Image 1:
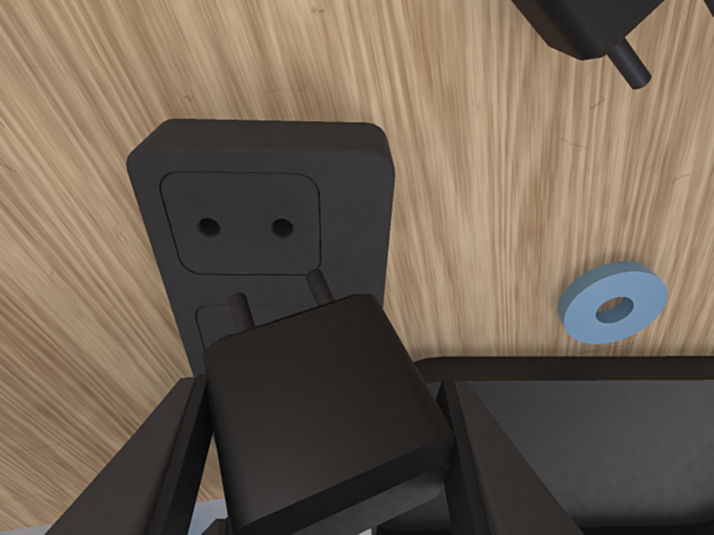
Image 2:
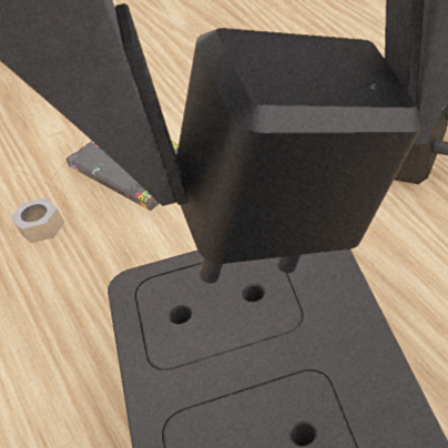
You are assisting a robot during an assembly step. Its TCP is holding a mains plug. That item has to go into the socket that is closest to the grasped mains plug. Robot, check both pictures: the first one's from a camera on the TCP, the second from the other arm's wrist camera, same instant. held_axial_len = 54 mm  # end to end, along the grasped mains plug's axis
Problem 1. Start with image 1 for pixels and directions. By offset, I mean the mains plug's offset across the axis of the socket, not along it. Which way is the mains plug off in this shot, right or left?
It's off to the right.

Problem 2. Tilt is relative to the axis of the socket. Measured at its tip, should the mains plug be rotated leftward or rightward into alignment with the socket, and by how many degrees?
Rightward, 22°

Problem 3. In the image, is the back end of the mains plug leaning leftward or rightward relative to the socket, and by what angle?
Rightward, 22°

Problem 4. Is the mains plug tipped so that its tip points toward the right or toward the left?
Its tip points toward the left.

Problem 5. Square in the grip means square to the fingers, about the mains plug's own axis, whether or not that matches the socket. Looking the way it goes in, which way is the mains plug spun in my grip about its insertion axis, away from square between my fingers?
Counterclockwise

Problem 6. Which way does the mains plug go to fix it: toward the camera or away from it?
Toward the camera, 4 mm.

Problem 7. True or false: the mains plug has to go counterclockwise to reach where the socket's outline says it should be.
False.

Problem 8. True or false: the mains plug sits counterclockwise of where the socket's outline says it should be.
True.
